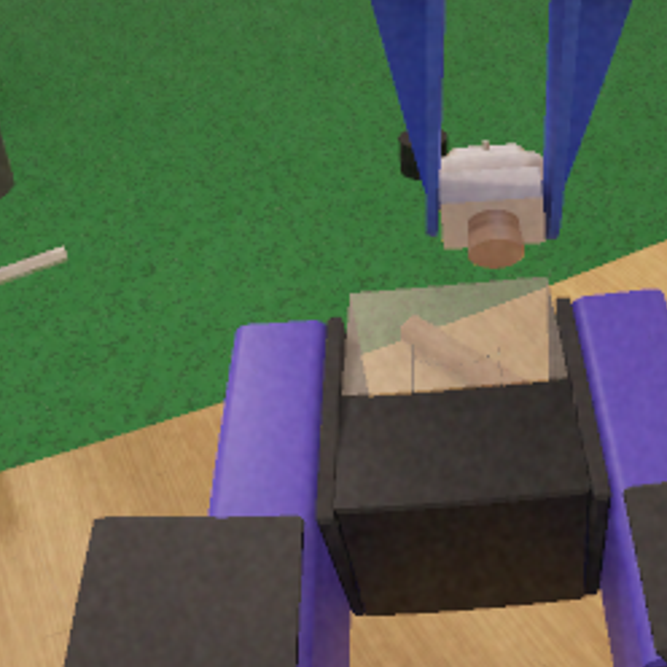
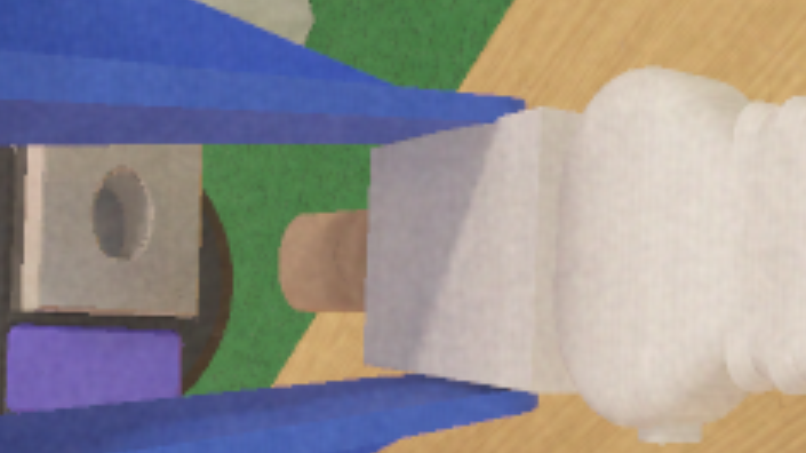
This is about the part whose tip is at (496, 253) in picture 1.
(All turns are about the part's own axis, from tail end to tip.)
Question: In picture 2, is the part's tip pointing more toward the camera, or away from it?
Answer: Away
